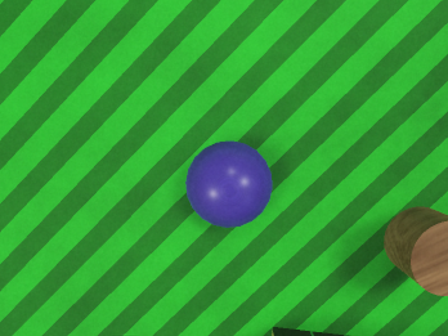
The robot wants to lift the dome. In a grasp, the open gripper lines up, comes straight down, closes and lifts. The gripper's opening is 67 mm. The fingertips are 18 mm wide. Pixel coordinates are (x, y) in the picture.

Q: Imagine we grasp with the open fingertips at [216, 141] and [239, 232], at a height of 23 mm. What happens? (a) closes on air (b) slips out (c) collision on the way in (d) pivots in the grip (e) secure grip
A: b
